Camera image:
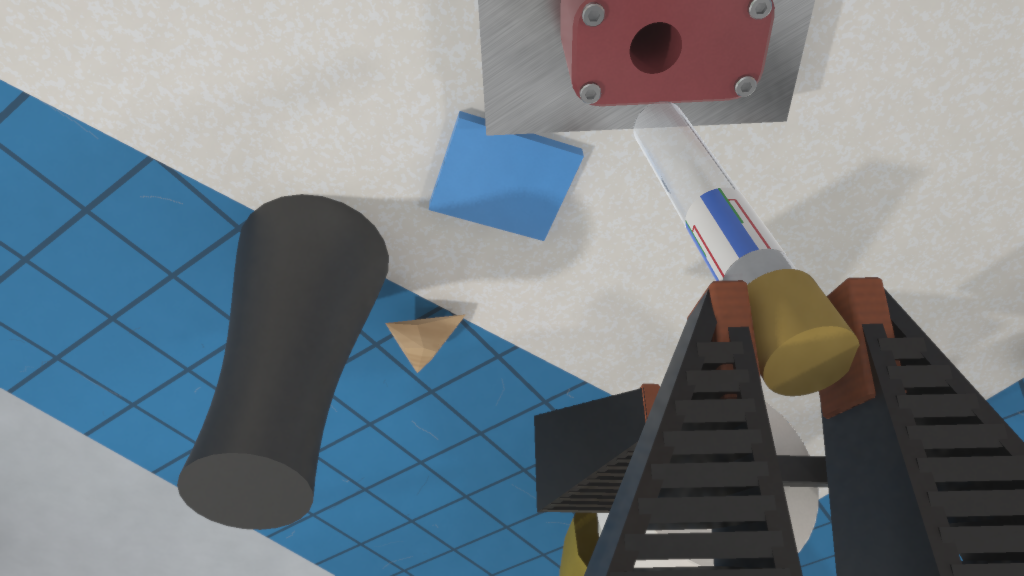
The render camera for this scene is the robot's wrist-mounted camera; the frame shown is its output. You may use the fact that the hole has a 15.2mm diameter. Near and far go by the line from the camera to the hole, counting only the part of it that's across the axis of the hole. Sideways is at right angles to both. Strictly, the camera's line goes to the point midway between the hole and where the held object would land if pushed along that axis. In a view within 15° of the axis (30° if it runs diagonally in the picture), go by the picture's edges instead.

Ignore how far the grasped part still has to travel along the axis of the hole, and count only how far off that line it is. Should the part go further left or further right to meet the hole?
right
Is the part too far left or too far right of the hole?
left
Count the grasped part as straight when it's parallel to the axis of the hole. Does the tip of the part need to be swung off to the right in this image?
Yes.
